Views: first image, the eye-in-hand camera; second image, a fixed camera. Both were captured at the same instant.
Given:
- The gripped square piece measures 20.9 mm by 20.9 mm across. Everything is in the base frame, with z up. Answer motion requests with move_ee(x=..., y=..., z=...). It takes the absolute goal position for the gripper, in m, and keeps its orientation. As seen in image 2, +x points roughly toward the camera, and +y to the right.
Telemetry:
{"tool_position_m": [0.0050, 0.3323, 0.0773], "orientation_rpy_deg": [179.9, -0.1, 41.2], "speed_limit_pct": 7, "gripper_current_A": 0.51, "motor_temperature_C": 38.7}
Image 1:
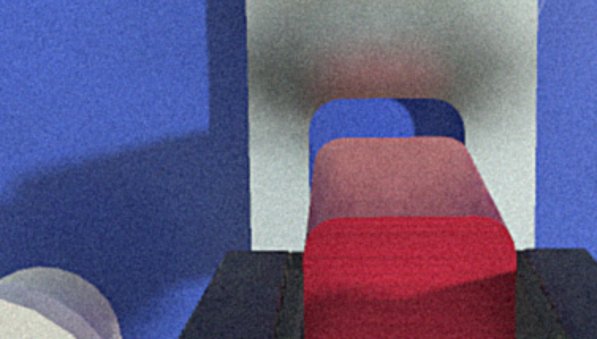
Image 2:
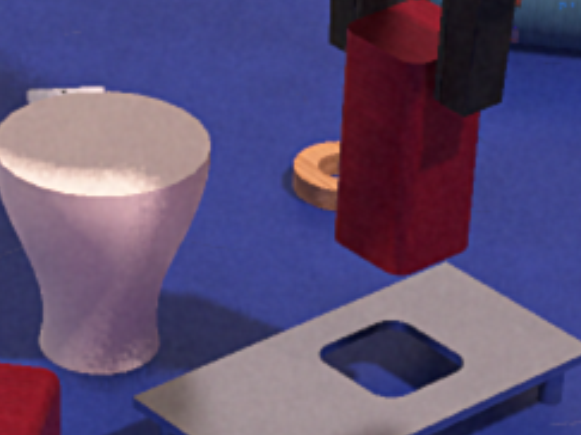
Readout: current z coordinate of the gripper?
0.0773 m
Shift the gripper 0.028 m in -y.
move_ee(x=0.0050, y=0.3043, z=0.0773)
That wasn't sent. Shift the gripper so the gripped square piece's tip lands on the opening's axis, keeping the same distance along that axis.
move_ee(x=0.0050, y=0.3322, z=0.0773)
